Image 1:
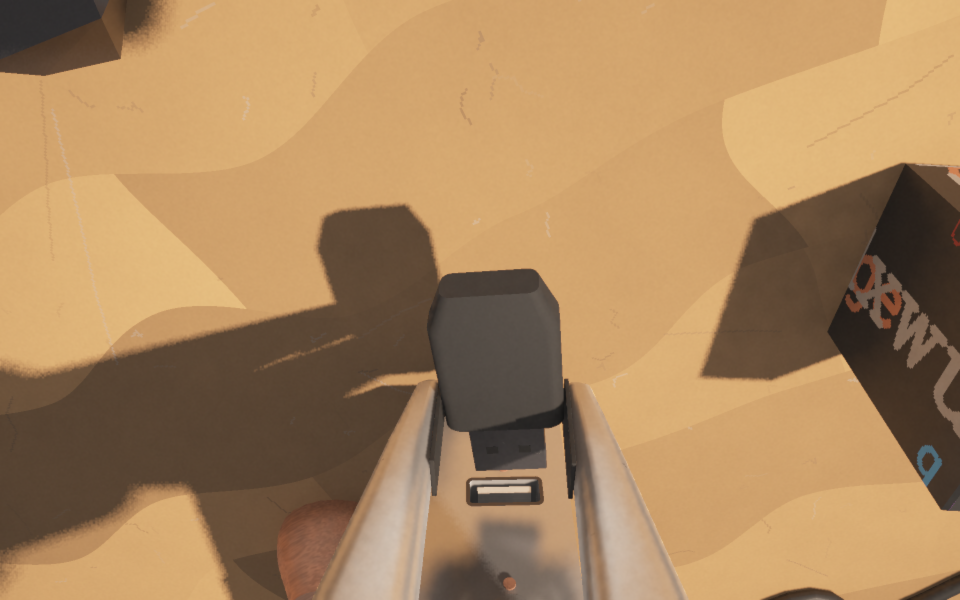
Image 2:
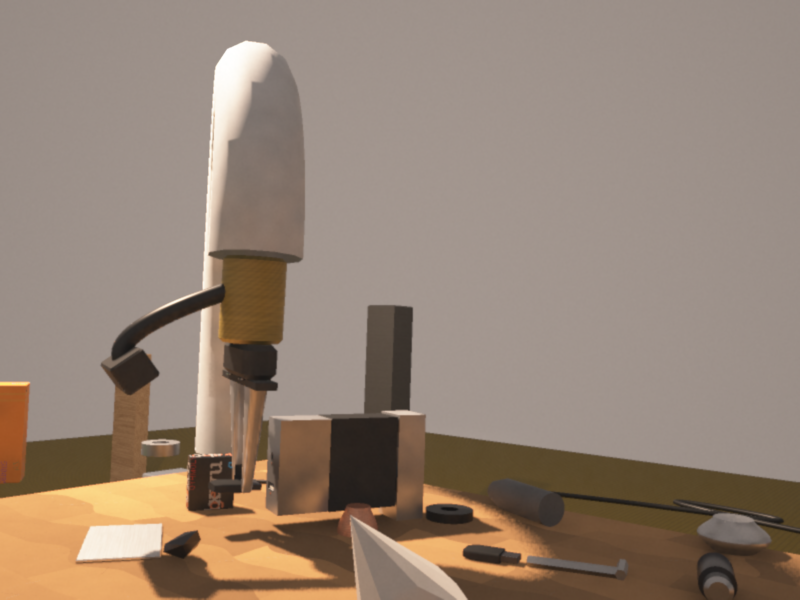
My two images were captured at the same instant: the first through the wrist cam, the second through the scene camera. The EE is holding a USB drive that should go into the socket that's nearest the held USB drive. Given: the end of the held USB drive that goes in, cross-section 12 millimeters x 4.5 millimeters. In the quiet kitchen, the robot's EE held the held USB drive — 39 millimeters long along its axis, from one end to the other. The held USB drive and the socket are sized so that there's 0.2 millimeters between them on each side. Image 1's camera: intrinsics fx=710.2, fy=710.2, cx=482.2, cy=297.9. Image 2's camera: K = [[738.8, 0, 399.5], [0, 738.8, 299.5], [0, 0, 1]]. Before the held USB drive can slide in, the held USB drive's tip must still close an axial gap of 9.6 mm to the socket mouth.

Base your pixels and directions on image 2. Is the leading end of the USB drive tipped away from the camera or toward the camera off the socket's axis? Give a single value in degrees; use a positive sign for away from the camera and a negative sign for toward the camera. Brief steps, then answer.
If it were straight, the USB drive would be seen about 72° from end-on
It's seen about 66° from end-on
Its back end leans 72 - 66 = 6° toward the camera, so its leading end points away from the camera
So: 6

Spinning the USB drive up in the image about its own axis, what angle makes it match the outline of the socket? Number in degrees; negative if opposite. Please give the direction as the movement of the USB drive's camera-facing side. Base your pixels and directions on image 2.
3

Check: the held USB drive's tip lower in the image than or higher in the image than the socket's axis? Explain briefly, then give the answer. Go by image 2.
Leading end at [258, 485], socket at [270, 486]
Gap along the axis ≈ 9.6 mm
Pushed straight in, it lands at [270, 484]
Its miss has a component of 1.5 px up in the image
Scale that way ≈ 1.29 px/mm
Offset = 1.5 / 1.29 = 1.2 mm
So: higher

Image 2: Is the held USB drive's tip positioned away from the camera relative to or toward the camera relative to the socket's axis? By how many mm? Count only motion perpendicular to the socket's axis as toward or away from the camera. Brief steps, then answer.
Image 2: leading end at [258, 485], socket at [270, 486]
Image 1: leading end at [511, 459], socket at [504, 491]
Let g be the gap along the axis, d the offset away from image 2's camera, and s the offset downward in image 2
s ≈ -1.2 mm
In image 2 it looks 9.3 mm out along the axis: 0.95 g + 0.32 d = 9.3
In image 1 it looks 1.0 mm across the axis (right is positive): 0.96 d - 0.26 s = 1.0
Solving: g = 9.5 mm, d = 0.7 mm
So: away, 0.7 mm

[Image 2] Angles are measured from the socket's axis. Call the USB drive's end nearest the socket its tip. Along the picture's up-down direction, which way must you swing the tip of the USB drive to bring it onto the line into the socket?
Upward
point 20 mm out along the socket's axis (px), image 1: [505, 412]
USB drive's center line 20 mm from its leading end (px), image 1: [501, 378]
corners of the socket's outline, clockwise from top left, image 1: [469, 480], [538, 479], [540, 501], [469, 503]
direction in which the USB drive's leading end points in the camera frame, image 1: [0.10, 0.76, 0.65]
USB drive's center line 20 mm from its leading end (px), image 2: [234, 486]
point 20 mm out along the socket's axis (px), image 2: [246, 488]
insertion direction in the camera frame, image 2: [0.88, 0.05, 0.47]
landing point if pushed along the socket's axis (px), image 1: [510, 495]
